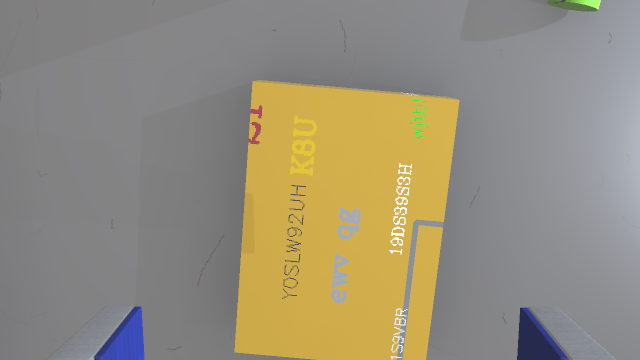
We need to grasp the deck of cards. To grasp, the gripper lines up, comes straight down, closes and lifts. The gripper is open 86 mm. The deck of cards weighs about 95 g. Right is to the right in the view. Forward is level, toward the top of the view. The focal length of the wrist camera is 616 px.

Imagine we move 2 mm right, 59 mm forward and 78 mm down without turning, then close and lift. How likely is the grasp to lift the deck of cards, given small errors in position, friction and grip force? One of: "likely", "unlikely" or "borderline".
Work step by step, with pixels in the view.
Open fingertips: (209, 78) and (465, 77)
Their height above the table: 9 mm
Way in: clear.
The fingers overlap it by 10 mm from their tips.
Width at the pads: 66 mm
Once gripped, the pads press on it head-on.
Weight: about 95 g
Center of mass: (341, 224), 46 mm horizontally from the middle of where it's gripped
The pads can hold that.
Answer: likely
